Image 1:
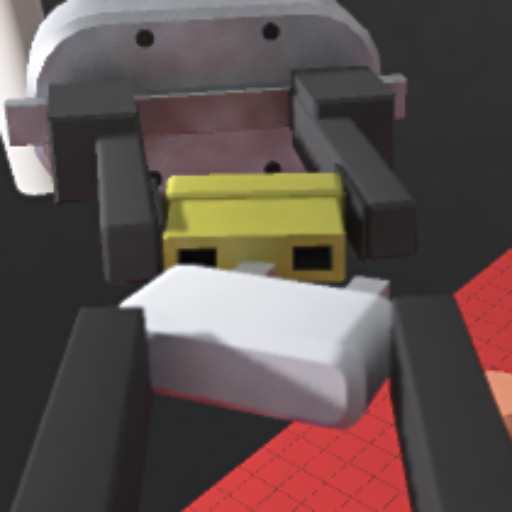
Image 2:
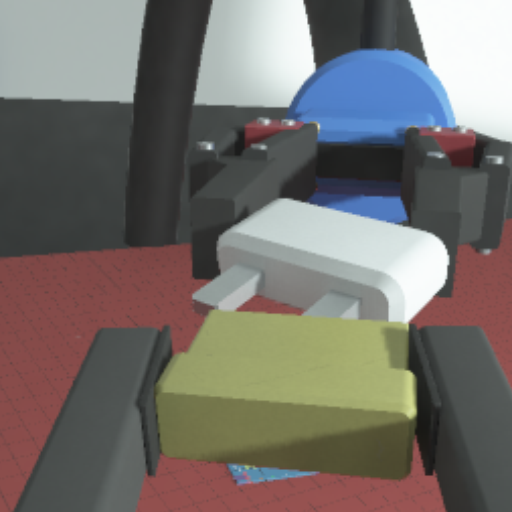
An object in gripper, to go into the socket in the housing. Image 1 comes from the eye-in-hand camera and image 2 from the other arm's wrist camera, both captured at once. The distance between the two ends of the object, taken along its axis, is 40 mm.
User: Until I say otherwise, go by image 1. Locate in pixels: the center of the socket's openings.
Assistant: [255, 259]
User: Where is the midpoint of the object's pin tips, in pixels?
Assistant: [316, 279]
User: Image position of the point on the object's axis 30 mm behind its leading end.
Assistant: [248, 345]
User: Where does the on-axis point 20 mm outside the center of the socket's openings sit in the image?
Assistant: [255, 311]
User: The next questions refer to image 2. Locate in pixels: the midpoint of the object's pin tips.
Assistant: [250, 325]
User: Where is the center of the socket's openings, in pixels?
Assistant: [307, 342]
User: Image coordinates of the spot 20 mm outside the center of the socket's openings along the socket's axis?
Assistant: [321, 293]
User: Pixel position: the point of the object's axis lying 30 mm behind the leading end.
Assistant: [334, 258]
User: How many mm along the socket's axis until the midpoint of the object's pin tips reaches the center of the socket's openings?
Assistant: 6.7 mm
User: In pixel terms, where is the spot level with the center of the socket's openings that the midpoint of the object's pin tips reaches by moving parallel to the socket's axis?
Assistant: [243, 342]
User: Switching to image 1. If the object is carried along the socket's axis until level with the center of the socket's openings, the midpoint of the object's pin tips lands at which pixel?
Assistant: [314, 262]
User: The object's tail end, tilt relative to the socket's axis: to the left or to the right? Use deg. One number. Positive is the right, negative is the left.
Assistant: -24
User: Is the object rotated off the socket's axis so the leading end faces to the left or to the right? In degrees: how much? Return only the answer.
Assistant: right, 24°
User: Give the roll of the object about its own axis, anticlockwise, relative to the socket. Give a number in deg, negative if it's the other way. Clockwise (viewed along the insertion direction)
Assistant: 1
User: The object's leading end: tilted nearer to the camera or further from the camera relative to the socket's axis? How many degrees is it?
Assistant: further, 7°
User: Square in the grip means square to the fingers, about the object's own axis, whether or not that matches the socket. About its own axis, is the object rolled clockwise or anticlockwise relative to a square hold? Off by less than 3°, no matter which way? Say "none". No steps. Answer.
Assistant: none
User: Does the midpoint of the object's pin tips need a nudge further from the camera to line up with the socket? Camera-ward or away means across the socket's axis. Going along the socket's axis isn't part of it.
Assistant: no
